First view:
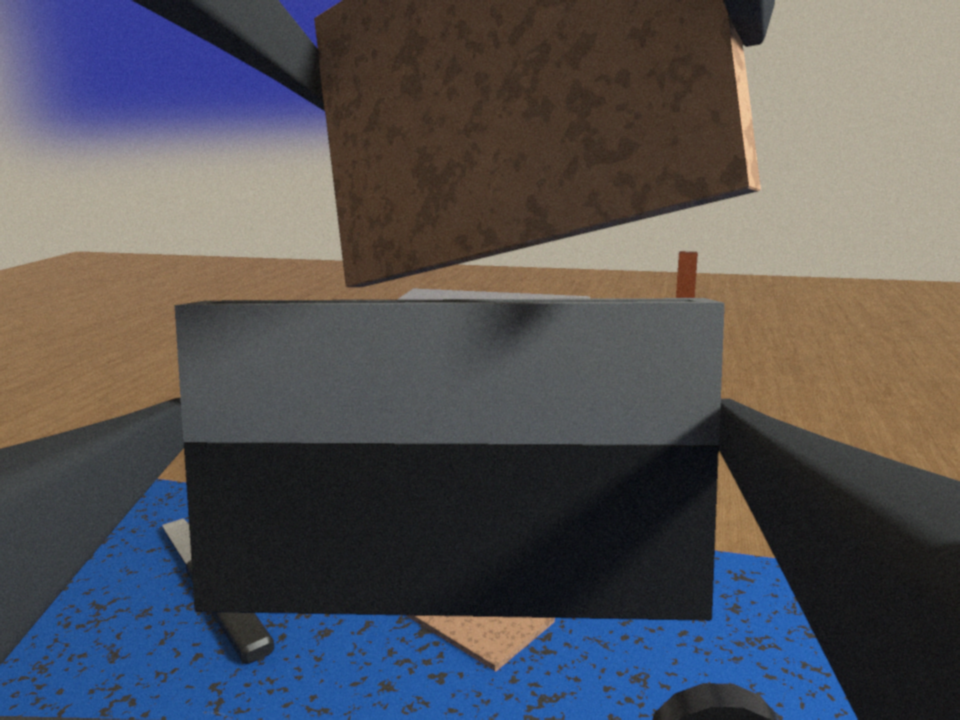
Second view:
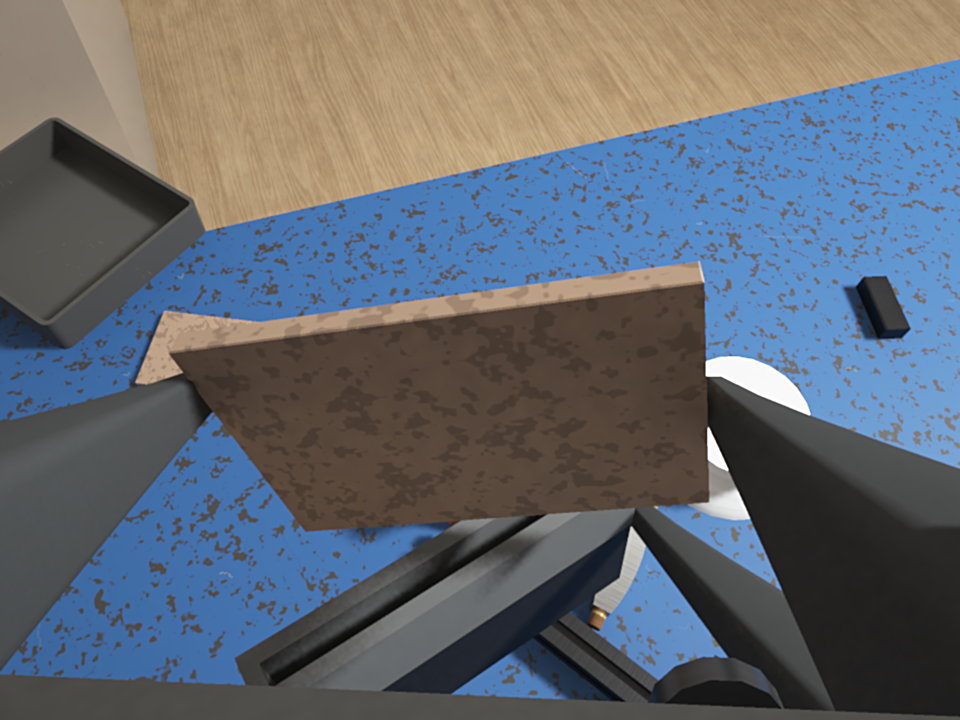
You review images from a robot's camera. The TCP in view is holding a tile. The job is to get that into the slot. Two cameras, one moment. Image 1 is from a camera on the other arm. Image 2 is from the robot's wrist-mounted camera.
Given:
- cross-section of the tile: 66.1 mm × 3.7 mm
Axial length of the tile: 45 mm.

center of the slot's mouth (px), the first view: x=447, y=301
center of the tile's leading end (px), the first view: x=513, y=248
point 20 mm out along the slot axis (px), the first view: x=445, y=152
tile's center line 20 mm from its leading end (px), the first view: x=495, y=104
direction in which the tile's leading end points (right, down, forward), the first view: [0.12, 0.99, -0.01]
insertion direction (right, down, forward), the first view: [0.01, 0.99, 0.14]
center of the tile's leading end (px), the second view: x=496, y=508
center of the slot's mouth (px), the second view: x=453, y=558
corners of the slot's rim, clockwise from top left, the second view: x=259, y=663, x=603, y=452, x=619, y=469, x=270, y=688
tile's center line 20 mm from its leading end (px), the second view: x=466, y=434
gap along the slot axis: 0.007 m
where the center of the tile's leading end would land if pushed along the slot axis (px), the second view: x=497, y=529
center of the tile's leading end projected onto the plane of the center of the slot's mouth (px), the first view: x=513, y=301

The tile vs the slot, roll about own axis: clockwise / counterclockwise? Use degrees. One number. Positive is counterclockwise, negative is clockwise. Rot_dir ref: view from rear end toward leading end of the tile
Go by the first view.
-36

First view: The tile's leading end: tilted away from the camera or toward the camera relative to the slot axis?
toward

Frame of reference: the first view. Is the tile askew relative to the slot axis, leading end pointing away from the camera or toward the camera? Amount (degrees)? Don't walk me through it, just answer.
9° toward

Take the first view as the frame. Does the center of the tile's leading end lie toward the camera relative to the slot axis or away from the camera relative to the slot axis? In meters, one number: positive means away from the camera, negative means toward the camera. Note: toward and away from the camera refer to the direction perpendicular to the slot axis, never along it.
0.000

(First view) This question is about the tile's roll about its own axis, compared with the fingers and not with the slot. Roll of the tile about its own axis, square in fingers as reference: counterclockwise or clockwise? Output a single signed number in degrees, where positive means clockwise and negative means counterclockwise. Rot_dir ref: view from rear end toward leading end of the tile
0

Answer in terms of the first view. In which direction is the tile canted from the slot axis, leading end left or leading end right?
right

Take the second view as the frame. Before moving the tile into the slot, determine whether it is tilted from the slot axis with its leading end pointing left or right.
right
